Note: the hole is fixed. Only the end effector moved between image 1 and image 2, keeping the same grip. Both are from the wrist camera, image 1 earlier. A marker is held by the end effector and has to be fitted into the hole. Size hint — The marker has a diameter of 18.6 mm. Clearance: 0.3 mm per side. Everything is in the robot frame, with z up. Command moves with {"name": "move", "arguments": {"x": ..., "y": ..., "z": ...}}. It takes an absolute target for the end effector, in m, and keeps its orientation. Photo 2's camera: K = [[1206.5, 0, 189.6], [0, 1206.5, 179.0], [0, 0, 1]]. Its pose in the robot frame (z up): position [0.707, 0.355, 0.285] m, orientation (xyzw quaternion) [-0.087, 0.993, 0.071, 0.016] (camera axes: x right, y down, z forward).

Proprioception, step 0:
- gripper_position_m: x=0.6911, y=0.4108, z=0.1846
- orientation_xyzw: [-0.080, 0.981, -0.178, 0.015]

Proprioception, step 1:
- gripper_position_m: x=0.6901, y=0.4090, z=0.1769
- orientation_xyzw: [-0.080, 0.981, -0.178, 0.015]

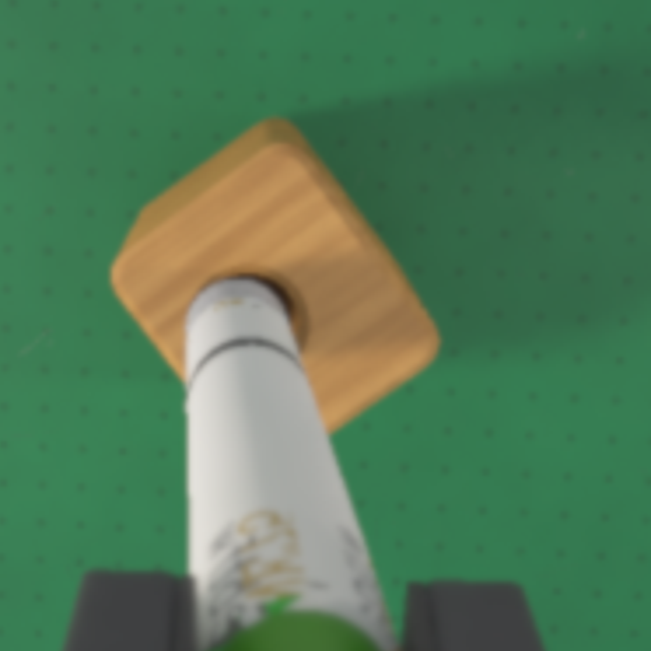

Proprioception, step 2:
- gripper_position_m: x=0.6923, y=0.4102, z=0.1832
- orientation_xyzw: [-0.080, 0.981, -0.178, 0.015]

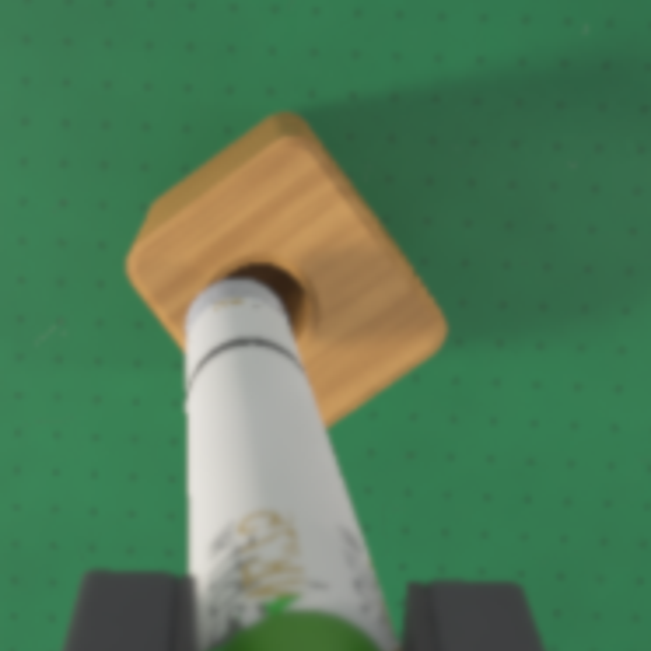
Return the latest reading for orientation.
[-0.080, 0.981, -0.178, 0.015]
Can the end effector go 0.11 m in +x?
{"name": "move", "arguments": {"x": 0.8023, "y": 0.4102, "z": 0.1832}}
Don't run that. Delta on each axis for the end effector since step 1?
x=0.0022, y=0.0012, z=0.0063
